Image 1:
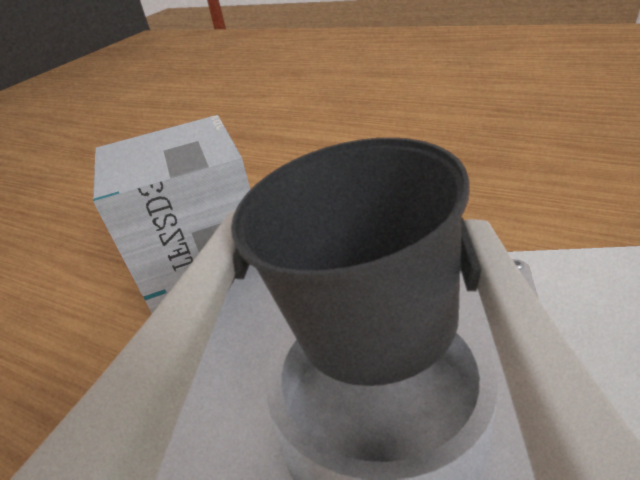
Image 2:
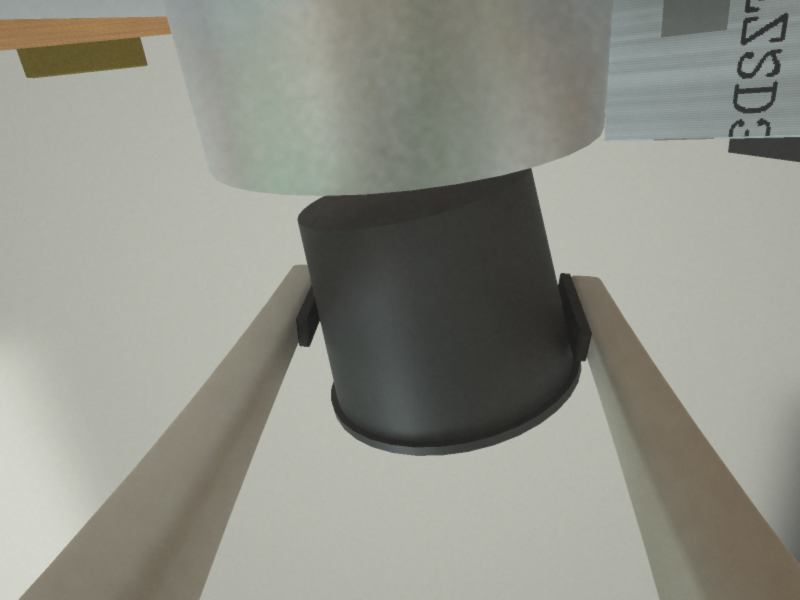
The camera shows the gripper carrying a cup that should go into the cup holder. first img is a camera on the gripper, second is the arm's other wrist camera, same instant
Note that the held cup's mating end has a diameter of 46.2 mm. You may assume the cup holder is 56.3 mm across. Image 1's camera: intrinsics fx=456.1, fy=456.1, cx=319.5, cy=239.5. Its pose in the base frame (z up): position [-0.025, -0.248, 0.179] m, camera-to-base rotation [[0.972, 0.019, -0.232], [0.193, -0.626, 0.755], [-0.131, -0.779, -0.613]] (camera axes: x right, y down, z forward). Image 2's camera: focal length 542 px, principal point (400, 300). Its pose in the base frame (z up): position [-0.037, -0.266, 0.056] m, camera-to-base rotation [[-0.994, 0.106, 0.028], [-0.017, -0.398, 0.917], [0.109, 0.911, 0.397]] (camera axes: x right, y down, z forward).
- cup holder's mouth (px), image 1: (377, 368)
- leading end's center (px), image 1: (376, 317)
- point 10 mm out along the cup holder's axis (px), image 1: (375, 344)
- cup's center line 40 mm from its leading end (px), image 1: (346, 203)
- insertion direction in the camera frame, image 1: [0.12, 0.83, 0.55]
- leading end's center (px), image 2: (411, 188)
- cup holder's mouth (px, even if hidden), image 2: (402, 135)
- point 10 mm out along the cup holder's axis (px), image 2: (408, 191)
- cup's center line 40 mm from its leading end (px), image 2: (449, 359)
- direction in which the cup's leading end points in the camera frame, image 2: [-0.23, -0.89, -0.40]
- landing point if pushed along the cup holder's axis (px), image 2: (405, 125)
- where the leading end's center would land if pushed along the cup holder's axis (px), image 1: (378, 346)
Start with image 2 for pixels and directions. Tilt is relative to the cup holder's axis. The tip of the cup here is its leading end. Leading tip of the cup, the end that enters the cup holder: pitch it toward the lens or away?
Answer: Toward the lens
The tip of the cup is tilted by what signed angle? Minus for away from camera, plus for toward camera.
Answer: -4°
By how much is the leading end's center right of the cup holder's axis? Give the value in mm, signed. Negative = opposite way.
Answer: 1
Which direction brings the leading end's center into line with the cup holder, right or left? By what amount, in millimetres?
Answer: left, 1 mm
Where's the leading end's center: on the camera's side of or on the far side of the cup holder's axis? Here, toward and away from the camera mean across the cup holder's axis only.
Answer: far side
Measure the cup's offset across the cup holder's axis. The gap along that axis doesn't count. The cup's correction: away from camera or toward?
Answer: Toward the camera.
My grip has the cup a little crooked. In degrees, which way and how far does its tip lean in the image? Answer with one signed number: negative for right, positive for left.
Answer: 7°
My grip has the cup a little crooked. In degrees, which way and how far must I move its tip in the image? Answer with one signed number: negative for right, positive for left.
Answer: -7°
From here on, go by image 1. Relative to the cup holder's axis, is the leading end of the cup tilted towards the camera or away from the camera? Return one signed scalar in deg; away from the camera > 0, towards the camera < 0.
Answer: 3
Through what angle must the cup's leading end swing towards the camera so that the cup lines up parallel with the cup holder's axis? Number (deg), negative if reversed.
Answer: 3
